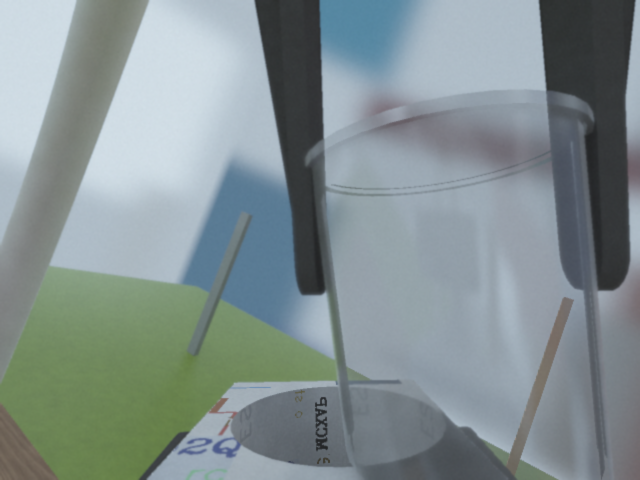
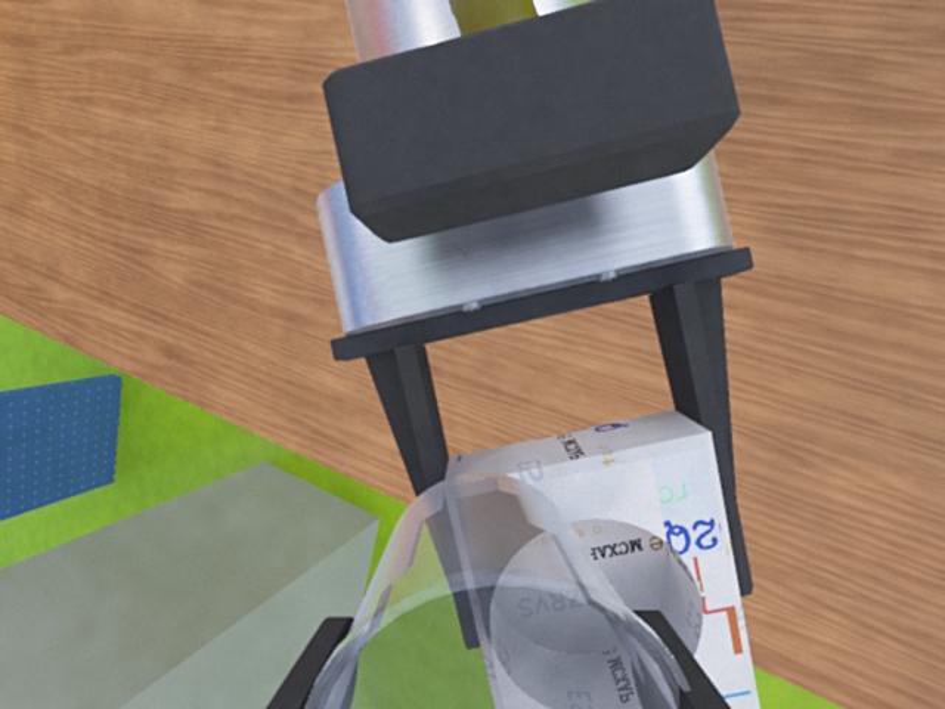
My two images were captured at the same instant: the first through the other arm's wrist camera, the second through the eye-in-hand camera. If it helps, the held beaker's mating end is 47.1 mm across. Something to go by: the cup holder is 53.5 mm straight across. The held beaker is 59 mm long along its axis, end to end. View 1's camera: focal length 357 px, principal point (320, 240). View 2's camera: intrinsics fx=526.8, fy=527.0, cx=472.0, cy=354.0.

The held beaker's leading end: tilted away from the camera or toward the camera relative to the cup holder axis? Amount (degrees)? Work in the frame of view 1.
2 deg away
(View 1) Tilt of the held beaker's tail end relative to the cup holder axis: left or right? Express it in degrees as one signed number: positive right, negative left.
-3
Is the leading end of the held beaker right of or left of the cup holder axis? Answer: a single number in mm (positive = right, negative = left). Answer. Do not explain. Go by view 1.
27.9
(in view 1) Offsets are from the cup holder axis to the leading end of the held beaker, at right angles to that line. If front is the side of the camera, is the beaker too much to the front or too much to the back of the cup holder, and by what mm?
Too much to the front, 16.3 mm.
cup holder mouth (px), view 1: (336, 415)
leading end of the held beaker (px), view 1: (463, 442)
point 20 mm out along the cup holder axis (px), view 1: (334, 336)
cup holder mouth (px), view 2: (595, 620)
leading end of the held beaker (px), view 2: (482, 565)
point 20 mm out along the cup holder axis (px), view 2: (615, 678)
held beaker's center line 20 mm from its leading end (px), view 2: (486, 611)
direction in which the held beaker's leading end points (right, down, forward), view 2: [-0.03, -0.08, 1.00]
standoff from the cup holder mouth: 1.6 mm
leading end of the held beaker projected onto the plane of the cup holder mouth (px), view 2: (482, 562)
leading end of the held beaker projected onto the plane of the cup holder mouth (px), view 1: (463, 450)
